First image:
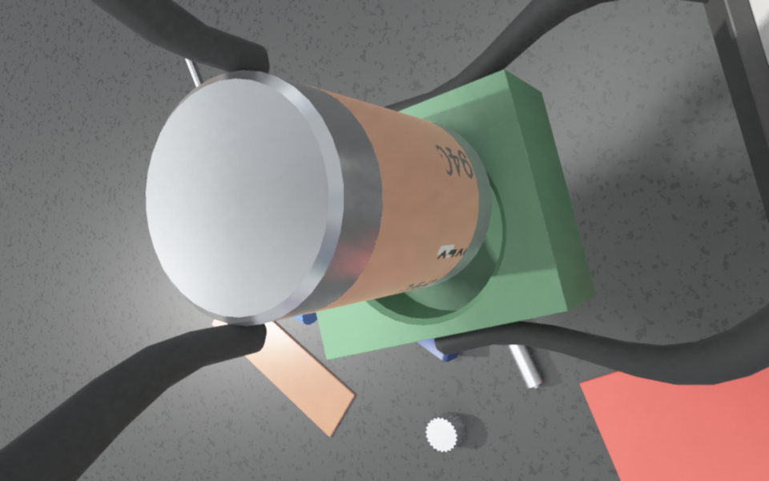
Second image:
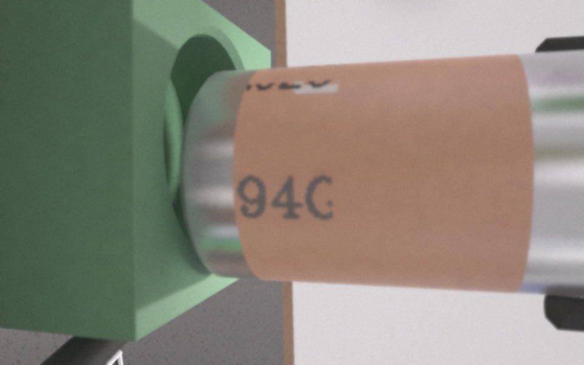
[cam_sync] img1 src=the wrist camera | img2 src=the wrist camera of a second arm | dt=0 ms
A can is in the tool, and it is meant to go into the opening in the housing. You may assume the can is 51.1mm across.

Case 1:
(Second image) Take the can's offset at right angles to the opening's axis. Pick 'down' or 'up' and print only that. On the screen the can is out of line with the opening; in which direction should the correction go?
up
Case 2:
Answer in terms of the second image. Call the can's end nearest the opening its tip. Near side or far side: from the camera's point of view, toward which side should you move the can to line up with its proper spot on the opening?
Far side
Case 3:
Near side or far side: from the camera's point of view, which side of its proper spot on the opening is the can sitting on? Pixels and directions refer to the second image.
Near side
